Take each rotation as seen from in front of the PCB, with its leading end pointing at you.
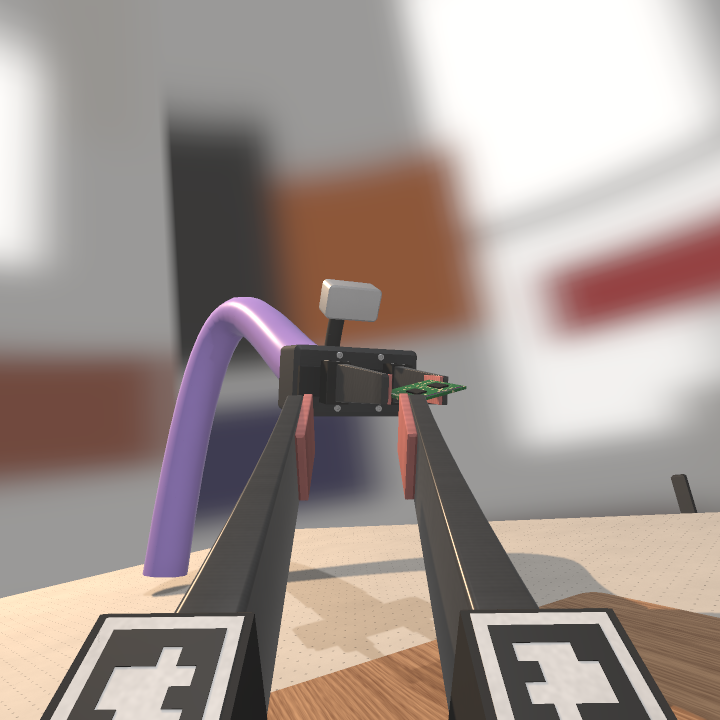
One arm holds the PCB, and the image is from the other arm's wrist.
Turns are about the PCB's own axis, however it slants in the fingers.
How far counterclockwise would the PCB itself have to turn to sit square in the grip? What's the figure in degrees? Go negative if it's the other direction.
-15
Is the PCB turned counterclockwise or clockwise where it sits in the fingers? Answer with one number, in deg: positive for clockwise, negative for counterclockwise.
-15
